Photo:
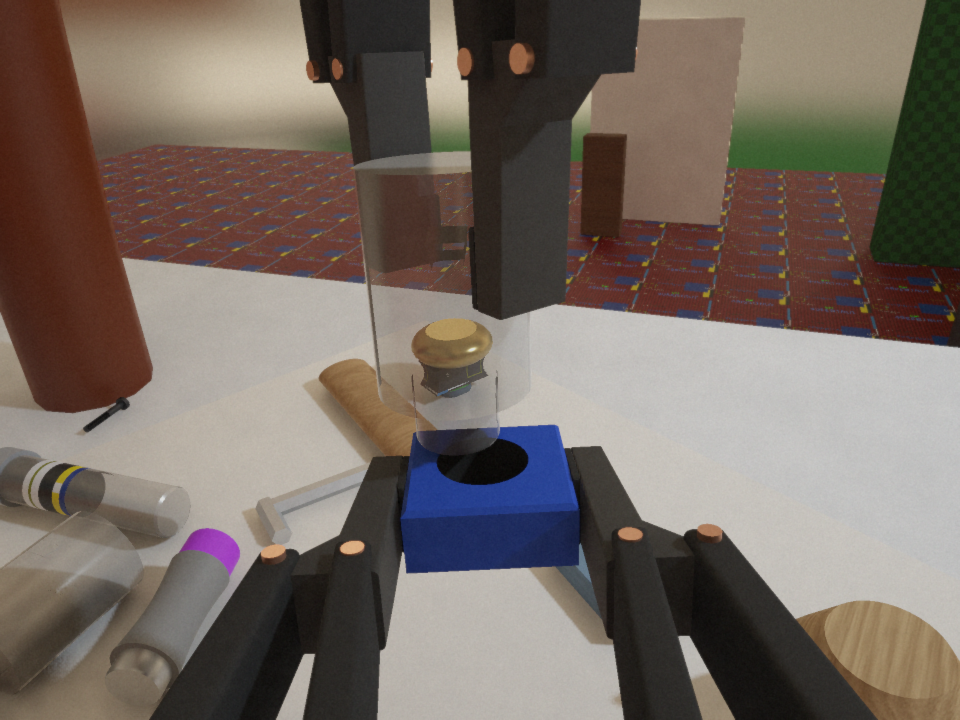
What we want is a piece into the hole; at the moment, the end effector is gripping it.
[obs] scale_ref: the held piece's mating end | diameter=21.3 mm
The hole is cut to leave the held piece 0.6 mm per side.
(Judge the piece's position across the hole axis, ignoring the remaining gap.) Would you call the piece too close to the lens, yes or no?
No

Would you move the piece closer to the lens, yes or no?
Yes

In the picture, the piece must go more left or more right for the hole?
More right

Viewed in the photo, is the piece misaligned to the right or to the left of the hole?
Left
